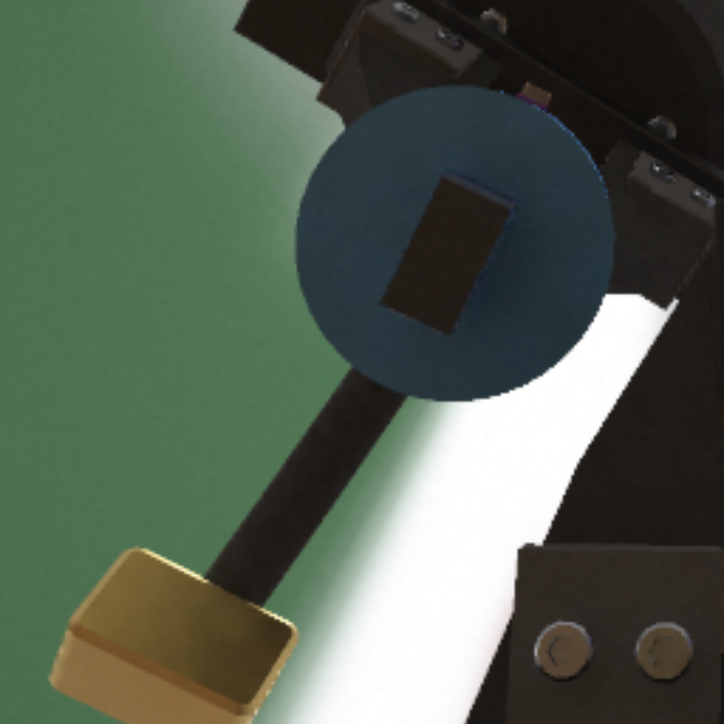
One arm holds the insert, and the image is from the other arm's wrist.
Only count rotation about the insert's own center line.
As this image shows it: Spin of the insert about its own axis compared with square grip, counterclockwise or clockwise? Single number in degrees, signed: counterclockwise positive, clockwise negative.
5

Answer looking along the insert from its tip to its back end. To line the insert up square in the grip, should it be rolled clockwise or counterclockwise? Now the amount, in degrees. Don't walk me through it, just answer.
clockwise, 5°

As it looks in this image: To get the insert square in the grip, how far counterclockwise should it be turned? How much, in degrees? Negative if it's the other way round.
-5

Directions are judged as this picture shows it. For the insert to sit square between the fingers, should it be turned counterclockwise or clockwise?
clockwise
